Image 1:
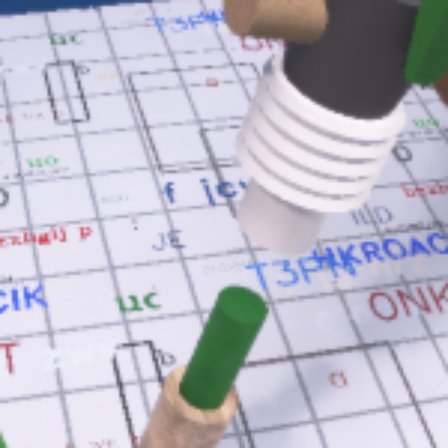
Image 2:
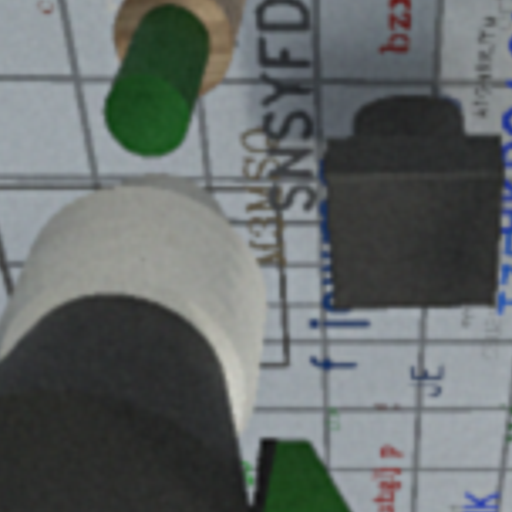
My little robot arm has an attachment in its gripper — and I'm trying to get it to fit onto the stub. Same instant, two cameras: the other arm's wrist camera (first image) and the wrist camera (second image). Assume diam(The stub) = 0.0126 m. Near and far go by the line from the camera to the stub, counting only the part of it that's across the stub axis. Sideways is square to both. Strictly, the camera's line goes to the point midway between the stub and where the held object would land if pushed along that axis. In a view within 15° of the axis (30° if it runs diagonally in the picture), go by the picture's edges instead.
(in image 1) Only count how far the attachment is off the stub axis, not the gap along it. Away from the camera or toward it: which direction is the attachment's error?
Toward the camera.
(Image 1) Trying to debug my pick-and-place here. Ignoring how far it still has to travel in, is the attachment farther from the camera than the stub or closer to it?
Closer
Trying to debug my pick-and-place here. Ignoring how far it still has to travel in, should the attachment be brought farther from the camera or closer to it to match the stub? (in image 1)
Farther
